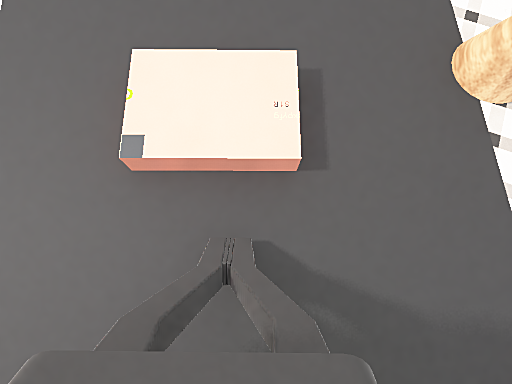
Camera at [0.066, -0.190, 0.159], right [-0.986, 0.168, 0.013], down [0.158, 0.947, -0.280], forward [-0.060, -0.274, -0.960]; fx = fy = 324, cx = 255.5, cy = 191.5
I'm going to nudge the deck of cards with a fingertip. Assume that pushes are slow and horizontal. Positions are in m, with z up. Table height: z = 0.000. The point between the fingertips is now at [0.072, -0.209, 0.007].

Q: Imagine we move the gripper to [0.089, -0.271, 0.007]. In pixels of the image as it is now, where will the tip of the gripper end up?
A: [180, 133]

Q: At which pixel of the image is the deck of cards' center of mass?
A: [214, 110]

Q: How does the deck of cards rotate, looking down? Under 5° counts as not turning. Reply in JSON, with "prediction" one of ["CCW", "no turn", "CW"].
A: {"prediction": "CW"}
